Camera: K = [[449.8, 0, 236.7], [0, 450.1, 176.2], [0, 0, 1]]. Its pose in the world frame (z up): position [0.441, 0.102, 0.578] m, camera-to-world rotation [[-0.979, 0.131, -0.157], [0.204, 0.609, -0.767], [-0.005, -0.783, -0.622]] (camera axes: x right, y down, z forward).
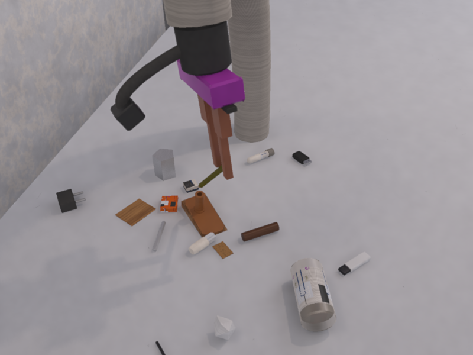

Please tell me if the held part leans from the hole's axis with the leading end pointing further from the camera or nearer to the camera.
further
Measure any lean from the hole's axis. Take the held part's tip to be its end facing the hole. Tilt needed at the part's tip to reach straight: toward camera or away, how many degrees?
Toward, 26°
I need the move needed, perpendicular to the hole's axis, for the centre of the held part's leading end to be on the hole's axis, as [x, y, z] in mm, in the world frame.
[-1.7, 4.1, -0.8]
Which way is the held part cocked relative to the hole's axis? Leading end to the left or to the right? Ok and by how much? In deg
18° left
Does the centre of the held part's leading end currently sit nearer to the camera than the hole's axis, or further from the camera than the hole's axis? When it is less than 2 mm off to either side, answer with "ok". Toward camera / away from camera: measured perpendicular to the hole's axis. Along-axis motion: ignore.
further
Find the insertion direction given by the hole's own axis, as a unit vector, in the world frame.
[0.05, -0.17, -0.98]
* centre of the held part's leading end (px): [198, 187]
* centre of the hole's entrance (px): [199, 194]
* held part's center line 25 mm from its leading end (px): [203, 183]
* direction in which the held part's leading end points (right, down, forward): [-0.39, 0.27, 0.88]
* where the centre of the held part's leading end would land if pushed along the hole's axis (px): [198, 192]
